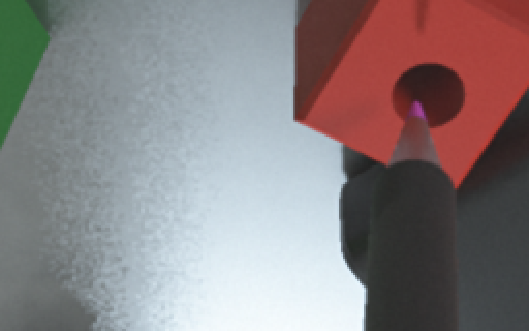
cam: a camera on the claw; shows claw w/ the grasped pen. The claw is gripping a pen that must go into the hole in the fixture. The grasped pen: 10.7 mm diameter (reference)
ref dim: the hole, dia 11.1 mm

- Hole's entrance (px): (428, 96)
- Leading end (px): (416, 104)
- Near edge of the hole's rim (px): (422, 63)
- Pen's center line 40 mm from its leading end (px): (411, 290)
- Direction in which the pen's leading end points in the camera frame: [0.00, -0.52, 0.85]
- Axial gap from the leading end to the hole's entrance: 0.53 cm
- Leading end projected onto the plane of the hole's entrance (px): (413, 87)

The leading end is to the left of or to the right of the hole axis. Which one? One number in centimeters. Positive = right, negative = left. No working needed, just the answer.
-0.20

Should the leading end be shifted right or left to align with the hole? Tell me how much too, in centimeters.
Right, 0.20 cm

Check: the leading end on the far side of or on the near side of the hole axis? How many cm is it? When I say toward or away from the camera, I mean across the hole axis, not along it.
Near side, 0.19 cm

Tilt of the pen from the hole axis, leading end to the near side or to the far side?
Near side

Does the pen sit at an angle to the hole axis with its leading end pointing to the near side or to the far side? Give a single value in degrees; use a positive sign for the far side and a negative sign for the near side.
-3

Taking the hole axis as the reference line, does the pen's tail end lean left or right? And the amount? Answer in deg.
Left, 6°

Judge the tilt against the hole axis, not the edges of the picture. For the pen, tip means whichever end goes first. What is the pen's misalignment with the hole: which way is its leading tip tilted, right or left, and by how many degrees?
Right, 6 degrees
